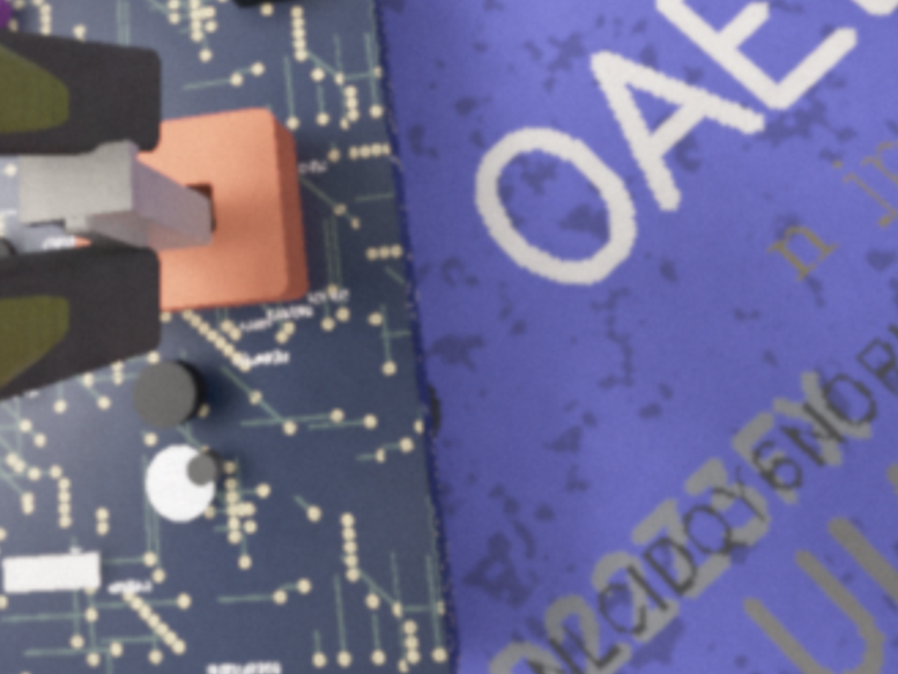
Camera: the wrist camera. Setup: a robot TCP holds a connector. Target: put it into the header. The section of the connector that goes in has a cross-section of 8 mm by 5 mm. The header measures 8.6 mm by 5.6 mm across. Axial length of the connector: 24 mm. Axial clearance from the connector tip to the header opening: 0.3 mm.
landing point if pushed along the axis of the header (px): (175, 226)
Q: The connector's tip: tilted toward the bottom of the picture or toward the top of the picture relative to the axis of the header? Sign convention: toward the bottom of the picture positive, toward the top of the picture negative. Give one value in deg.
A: 2.5
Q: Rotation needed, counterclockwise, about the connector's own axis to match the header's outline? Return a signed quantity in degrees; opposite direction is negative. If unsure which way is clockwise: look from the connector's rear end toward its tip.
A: -0.3
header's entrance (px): (175, 212)
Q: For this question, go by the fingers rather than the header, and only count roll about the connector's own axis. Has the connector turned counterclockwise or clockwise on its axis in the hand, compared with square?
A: counterclockwise
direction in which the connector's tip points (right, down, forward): [0.20, 0.24, 0.95]
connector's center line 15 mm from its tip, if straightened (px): (118, 209)
